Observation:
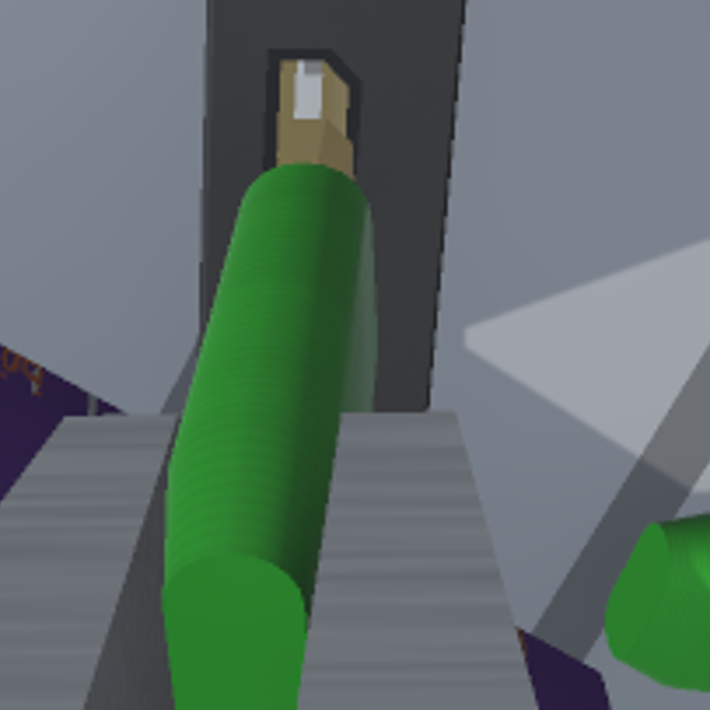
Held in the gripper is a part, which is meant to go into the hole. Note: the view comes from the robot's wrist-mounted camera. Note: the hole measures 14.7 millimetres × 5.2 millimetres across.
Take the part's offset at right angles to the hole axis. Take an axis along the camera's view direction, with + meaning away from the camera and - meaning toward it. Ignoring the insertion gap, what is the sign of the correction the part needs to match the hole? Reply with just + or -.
-
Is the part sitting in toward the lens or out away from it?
out
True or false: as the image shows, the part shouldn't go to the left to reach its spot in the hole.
False
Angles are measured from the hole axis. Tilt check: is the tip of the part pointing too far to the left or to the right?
right
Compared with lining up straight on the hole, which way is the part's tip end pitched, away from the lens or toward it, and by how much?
Away from the lens, 2°
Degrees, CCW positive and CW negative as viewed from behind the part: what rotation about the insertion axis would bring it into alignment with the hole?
-6°
